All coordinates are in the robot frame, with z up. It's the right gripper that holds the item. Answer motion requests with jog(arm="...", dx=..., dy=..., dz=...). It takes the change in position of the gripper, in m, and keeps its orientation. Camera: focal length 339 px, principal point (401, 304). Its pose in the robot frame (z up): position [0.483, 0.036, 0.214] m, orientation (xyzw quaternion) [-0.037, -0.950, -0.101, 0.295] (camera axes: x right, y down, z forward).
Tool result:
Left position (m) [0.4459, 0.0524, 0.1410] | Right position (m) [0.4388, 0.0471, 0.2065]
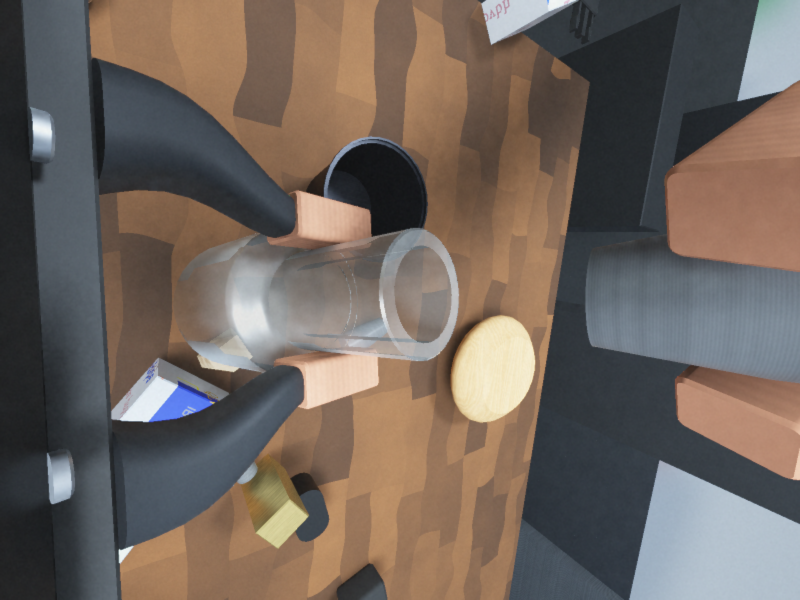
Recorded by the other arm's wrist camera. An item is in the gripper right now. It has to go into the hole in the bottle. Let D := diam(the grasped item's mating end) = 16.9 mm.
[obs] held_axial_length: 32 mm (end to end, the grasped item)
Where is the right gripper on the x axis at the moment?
0.4388
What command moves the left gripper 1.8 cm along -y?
jog(arm="left", dx=0.0000, dy=-0.0180, dz=0.0000)
